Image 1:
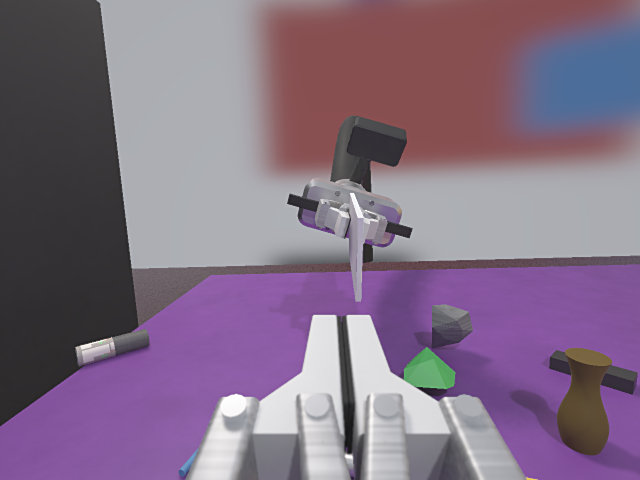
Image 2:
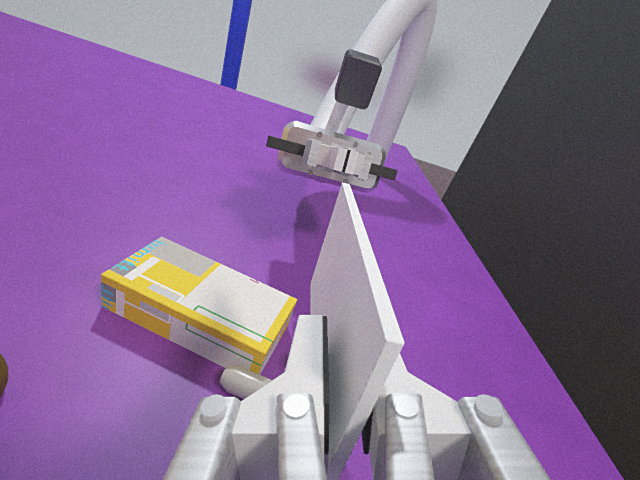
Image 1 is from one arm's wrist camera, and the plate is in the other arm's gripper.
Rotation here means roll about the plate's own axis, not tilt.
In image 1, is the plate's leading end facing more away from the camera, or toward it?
toward
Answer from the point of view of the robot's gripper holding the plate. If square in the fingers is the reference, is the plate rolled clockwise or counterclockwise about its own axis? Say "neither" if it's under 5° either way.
clockwise
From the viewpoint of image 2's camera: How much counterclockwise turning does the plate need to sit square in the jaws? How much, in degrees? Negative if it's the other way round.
+16
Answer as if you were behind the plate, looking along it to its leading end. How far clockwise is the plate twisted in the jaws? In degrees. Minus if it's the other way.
+16
